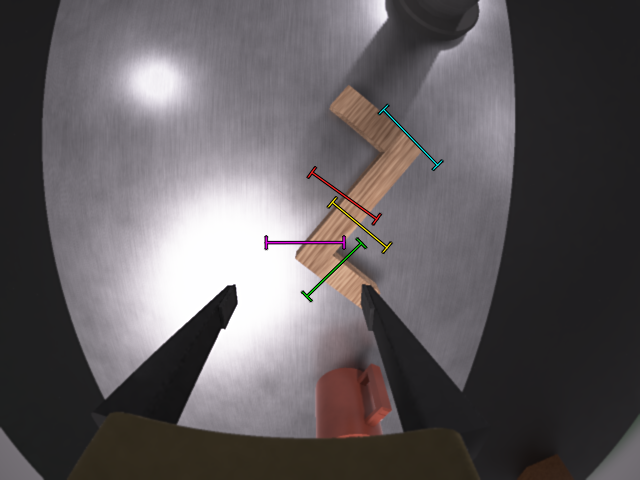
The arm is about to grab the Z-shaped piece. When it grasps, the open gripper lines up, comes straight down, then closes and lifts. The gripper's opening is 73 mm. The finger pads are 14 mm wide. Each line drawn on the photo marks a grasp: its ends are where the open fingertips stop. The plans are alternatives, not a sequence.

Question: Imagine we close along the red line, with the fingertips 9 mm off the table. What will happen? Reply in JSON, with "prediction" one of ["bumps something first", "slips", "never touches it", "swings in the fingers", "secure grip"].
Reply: {"prediction": "secure grip"}

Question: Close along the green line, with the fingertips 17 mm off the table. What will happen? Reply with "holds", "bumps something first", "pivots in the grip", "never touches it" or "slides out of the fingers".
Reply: holds

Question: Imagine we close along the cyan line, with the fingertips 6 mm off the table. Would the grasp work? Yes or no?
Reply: No
